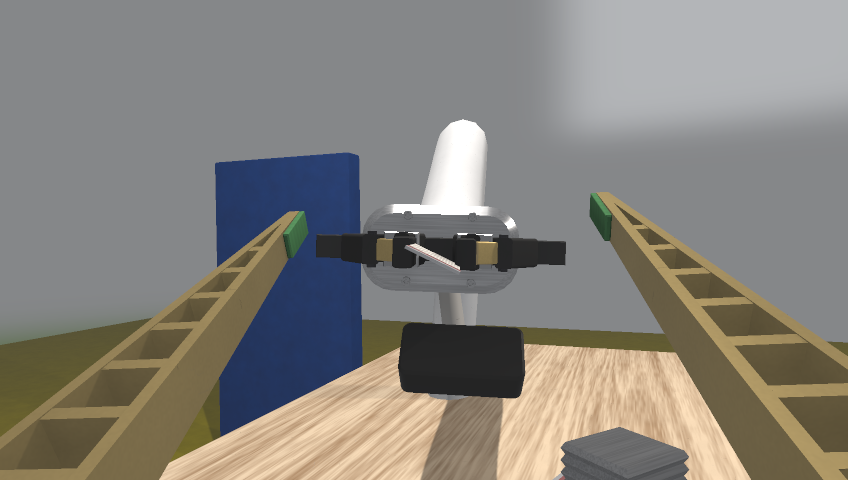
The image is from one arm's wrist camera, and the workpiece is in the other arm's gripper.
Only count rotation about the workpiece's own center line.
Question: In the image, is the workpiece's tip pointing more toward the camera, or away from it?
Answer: Toward
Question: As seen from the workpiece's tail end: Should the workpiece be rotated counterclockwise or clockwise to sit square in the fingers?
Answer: Clockwise
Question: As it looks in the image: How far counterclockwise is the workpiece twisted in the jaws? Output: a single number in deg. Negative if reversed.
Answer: -24
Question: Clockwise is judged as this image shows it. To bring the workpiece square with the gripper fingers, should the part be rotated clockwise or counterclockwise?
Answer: Counterclockwise
